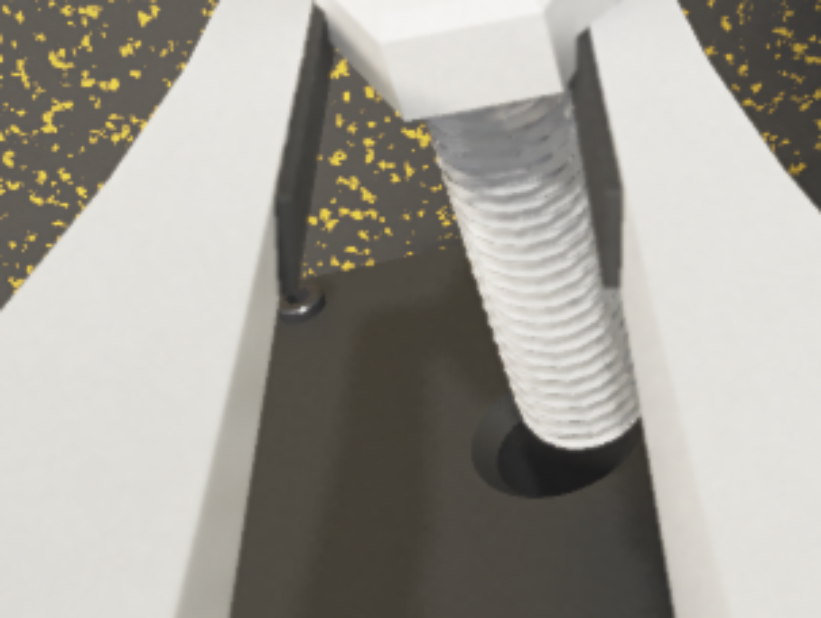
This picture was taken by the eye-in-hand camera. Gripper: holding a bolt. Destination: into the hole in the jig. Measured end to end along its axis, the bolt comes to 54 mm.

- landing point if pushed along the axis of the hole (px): (608, 470)
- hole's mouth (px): (557, 431)
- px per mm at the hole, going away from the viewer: 7.1
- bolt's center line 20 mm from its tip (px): (542, 246)
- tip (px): (584, 393)
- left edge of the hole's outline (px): (492, 453)
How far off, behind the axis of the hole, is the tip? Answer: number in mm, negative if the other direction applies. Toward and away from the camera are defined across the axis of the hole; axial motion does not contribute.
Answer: -7.3
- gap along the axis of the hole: 9.1 mm
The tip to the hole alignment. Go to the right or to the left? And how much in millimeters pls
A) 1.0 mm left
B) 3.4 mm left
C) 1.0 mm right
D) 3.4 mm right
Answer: B
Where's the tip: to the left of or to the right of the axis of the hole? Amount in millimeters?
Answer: 3.4 mm right
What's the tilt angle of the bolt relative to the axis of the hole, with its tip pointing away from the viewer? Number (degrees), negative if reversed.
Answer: 14
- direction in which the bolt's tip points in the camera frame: [0.18, 0.77, 0.62]
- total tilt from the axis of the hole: 14 degrees
